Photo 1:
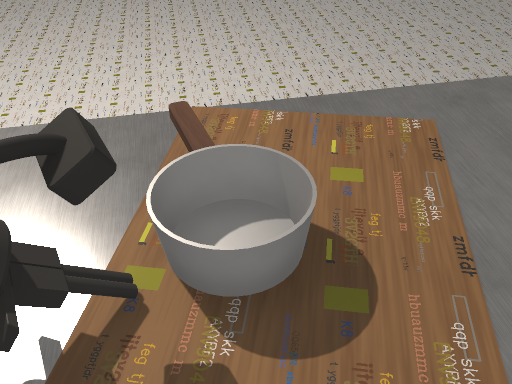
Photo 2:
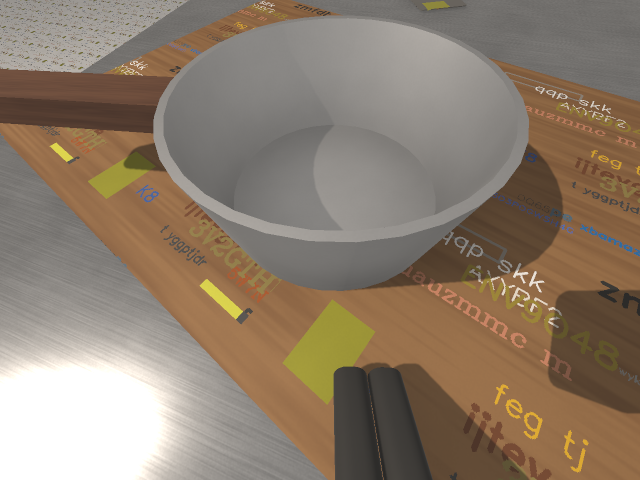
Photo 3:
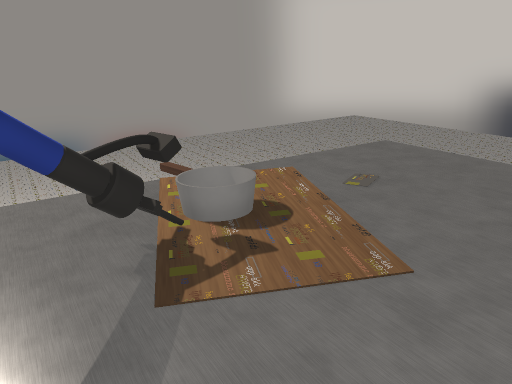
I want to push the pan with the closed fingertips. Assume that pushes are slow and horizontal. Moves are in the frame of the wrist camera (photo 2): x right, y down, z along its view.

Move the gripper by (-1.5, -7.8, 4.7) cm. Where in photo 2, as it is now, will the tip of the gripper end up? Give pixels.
(325, 191)

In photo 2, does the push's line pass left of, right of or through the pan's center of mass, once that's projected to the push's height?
Through it

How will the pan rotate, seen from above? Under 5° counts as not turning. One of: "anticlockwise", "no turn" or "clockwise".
no turn

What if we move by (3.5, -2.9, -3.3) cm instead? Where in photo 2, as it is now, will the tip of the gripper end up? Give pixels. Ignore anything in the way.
(531, 328)
